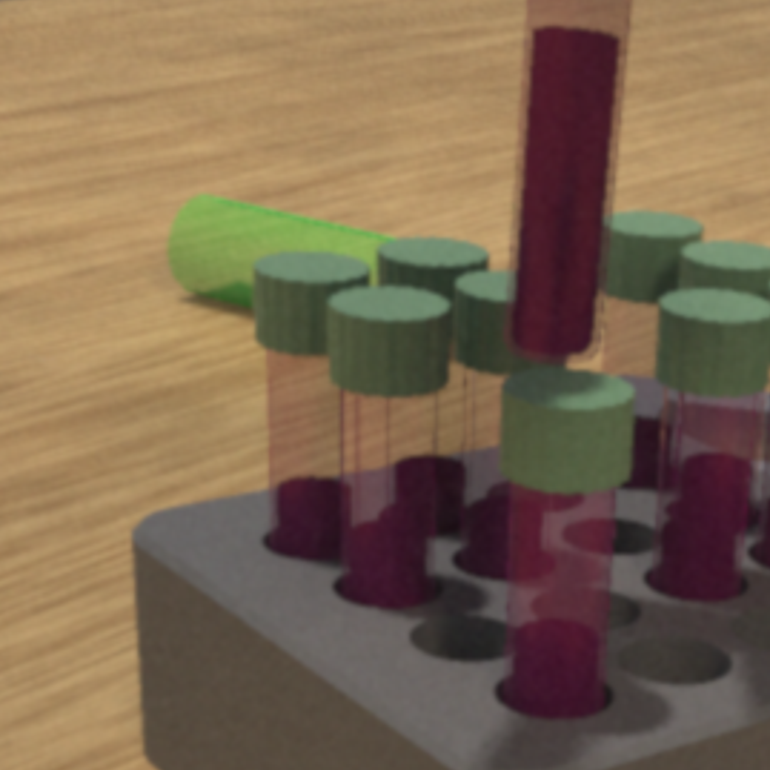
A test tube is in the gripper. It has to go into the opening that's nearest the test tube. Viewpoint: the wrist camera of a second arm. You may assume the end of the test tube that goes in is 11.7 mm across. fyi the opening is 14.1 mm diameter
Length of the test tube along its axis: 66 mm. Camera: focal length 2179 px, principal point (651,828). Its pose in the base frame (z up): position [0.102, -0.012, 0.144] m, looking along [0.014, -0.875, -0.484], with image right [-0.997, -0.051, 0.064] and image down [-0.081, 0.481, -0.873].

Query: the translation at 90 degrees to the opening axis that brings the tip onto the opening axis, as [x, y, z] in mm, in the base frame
[-5.9, 1.9, 0.0]

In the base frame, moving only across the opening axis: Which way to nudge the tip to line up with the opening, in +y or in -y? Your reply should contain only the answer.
+y

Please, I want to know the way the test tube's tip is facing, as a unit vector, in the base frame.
[0.04, 0.00, -1.00]

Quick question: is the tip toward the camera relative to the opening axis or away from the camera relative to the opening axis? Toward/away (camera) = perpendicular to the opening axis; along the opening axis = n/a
Away

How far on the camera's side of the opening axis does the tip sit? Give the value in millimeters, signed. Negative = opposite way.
-2.3

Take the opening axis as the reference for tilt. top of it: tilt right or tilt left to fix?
left

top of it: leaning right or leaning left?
right

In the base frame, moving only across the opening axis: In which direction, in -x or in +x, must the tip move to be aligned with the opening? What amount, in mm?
-x, 5.9 mm

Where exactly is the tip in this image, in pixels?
(551,351)

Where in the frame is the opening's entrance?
(585,608)

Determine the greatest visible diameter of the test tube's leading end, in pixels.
87 px

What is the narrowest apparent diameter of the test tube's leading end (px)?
26 px

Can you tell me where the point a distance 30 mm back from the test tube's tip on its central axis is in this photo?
(571,94)

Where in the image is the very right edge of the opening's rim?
(641,611)

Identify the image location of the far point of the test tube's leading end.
(552,338)

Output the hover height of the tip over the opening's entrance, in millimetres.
32.4 mm

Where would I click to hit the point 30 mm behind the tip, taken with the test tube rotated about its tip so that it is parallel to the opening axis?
(562,93)

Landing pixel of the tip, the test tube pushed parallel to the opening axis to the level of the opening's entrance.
(540,599)
